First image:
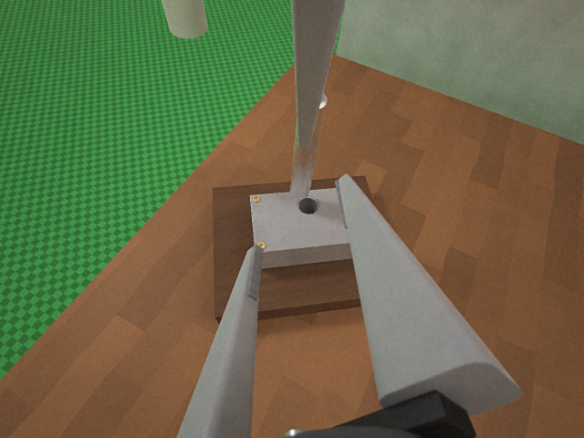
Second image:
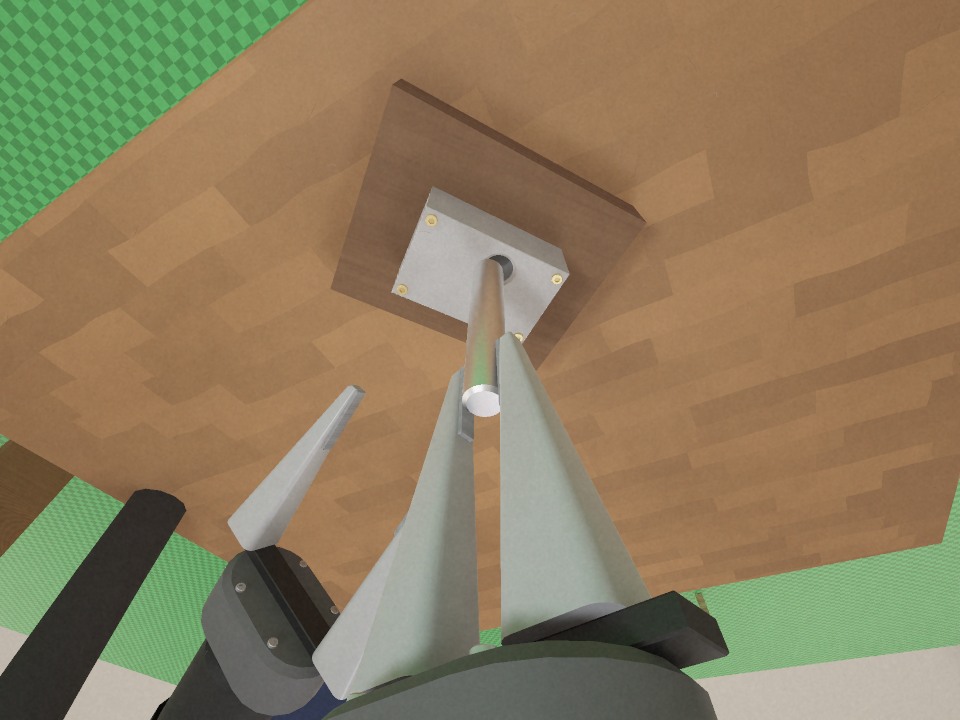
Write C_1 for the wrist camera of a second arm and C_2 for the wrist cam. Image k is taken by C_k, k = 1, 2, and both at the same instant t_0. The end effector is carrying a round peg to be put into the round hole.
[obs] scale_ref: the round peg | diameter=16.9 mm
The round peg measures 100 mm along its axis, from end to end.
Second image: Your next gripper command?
Move the round peg 0.006 m to the right and 0.007 m further from the camera. Then slide it straight in.
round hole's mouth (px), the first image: (308, 204)
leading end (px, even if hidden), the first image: (299, 191)
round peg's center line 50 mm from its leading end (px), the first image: (305, 153)
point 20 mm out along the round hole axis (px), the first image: (310, 191)
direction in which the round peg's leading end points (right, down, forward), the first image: [-0.06, 0.48, 0.88]
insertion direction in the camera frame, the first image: [-0.06, 0.51, 0.86]
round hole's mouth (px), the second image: (498, 270)
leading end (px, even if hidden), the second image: (487, 271)
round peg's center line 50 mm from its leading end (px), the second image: (486, 324)
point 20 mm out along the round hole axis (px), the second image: (499, 286)
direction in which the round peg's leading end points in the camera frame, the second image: [0.03, -0.64, 0.77]
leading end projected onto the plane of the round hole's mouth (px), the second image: (487, 258)
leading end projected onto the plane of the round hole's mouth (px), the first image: (298, 202)
